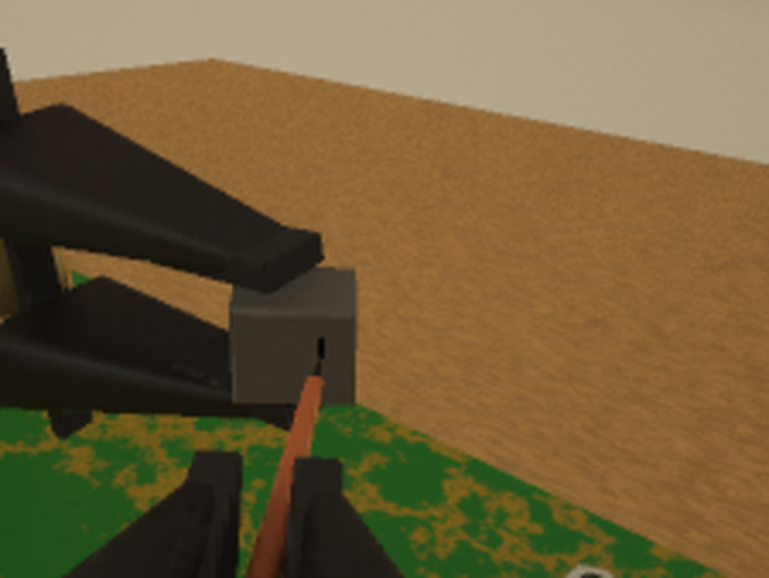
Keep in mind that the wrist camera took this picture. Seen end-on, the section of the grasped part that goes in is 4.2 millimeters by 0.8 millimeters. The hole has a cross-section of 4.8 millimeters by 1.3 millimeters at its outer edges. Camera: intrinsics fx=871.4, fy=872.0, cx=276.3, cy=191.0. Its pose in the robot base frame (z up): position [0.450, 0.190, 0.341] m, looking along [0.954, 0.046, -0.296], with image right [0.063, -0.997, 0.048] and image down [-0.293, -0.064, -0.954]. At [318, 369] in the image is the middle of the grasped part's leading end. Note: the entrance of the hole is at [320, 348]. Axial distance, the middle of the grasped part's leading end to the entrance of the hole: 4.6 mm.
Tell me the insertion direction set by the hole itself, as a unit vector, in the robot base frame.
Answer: [0.99, 0.00, 0.13]
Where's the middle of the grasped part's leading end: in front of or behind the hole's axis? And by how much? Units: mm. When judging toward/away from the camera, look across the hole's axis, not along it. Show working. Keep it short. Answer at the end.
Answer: Tip at [318, 369], hole at [320, 348]
Gap along the axis ≈ 4.6 mm
Pushed straight in, it lands at [319, 354]
Its miss has a component of 6.4 px away from the viewer
Scale that way ≈ 4.67 px/mm
Offset = 6.4 / 4.67 = 1.4 mm
Final answer: Behind, 1.4 mm
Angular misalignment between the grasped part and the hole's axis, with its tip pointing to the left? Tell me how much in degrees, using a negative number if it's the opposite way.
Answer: -6
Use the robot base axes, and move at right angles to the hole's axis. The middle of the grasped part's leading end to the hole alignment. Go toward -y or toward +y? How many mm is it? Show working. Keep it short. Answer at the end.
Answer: Move to the right ≈ 0.2 mm, along [0.00, -1.00, 0.03]
Move away from the viewer ≈ -1.4 mm, along [0.13, -0.03, -0.99]
y: 0.2 × -1.0 + -1.4 × -0.03 = -0.2 mm
Final answer: -y, 0.2 mm
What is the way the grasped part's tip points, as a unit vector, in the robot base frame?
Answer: [0.99, -0.11, -0.02]
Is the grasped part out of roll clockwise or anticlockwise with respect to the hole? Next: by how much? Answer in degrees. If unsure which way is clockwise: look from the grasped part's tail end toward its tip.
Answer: Can't tell exactly from this view: probably between 16 deg clockwise and 25 deg anticlockwise. I'd look again from closer, or from another side.
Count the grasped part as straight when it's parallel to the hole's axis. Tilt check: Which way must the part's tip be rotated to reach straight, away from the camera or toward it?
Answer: The tip must be rotated 9° toward the camera.
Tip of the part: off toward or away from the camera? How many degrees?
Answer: Away, 9°
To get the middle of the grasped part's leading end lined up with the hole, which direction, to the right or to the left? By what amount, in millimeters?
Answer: Right, 0.2 mm
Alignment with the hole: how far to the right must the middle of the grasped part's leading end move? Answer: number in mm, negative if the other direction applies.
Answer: 0.2
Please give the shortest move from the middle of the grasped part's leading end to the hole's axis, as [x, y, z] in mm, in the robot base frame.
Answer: [-0.2, -0.2, 1.4]
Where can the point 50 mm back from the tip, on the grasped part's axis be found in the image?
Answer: [268, 562]
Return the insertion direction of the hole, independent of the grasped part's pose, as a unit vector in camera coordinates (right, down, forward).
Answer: [0.07, -0.41, 0.91]
